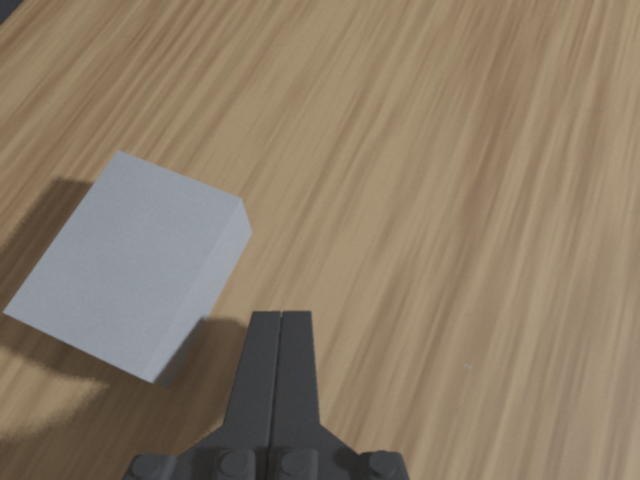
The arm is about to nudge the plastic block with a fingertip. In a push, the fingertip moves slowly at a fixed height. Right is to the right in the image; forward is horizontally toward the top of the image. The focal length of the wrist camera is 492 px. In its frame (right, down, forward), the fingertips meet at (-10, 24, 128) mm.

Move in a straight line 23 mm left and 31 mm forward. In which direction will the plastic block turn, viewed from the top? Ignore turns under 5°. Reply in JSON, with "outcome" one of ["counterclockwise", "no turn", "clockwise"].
{"outcome": "counterclockwise"}

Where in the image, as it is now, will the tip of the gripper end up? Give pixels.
(207, 226)
